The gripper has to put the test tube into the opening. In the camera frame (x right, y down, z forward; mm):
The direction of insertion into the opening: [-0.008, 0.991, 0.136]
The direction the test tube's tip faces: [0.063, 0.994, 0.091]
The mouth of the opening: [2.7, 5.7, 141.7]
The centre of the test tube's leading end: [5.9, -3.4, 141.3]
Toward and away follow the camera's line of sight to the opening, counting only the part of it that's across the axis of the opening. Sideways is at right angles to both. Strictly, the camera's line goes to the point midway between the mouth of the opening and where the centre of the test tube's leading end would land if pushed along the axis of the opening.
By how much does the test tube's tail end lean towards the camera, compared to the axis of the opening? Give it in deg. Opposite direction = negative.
-2
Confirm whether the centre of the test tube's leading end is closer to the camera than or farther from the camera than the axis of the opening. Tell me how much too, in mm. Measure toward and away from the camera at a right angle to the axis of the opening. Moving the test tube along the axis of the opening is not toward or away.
1 mm farther
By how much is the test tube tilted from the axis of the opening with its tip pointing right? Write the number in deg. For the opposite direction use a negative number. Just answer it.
4
